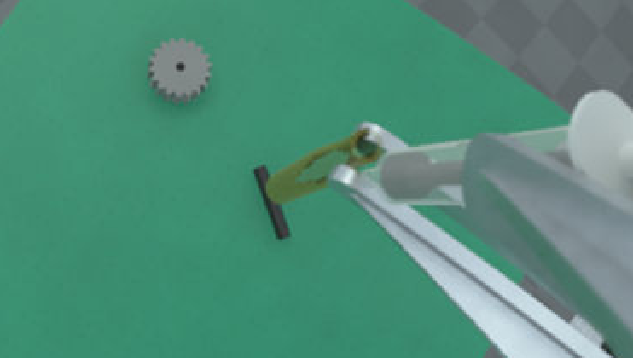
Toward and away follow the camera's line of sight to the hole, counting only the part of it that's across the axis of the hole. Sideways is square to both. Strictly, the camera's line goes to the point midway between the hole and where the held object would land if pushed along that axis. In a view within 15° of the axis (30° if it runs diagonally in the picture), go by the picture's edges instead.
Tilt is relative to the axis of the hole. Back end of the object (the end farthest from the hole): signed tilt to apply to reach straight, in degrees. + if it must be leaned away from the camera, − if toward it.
-7°
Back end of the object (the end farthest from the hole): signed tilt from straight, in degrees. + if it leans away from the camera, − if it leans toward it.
7°
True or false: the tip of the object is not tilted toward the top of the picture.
False
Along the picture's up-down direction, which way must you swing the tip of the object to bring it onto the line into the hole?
Downward
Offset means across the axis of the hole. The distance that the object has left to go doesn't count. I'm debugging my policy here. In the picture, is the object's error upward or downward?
Downward
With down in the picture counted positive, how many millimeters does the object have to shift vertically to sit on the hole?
-7.9 mm
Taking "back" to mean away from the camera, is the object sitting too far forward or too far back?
too far forward
